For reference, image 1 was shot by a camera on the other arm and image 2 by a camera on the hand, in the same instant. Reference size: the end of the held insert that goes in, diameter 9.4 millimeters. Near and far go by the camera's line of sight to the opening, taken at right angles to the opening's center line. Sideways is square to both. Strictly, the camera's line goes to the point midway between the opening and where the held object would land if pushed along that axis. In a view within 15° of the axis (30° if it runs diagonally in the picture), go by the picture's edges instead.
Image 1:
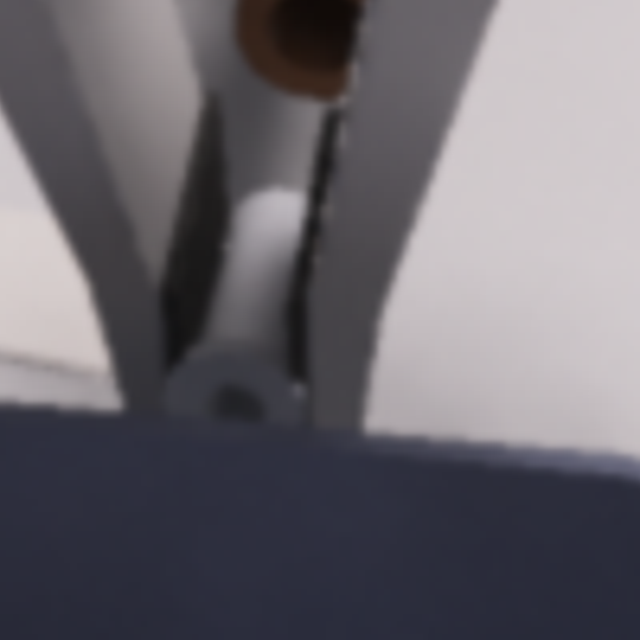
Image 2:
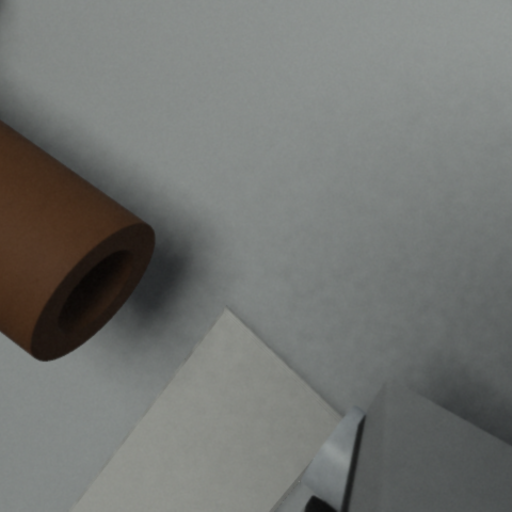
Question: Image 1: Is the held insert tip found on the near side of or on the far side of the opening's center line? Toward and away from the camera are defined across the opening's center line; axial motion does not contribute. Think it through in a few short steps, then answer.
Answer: Image 1: leading end at (282, 230), opening at (319, 29)
Image 2: leading end at (328, 442), opening at (97, 291)
Let g be the gap along the axis, d the offset away from image 1's camera, and s the offset to the right in image 1
s ≈ 0.5 mm
In image 1 it looks 19.5 mm out along the axis: 0.56 g + 0.83 d = 19.5
In image 2 it looks 29.2 mm out along the axis: 0.92 g + 0.35 d - 0.16 s = 29.2
Solving: g = 30.8 mm, d = 2.7 mm
Answer: far side
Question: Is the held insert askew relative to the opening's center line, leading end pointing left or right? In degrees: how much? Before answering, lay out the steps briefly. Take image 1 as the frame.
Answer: Leading end at (282, 230)
20 mm back along its center line: (247, 363)
If it were straight, that would be at (255, 363)
The difference has a component of 8.3 px left
At about 11.1 px/mm, that's 8.3 / 11.1 = 0.7 mm
Its tail end leans asin(0.7 / 20) = 2° that way, so its leading end points right
Answer: 2° right
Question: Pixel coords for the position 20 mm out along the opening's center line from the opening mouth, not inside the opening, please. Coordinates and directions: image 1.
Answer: (295, 142)
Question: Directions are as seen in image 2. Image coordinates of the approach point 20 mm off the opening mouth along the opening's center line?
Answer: (238, 395)
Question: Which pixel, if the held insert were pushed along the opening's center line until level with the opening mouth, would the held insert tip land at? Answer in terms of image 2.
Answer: (112, 284)
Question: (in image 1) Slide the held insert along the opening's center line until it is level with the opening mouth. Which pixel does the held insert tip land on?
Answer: (319, 51)
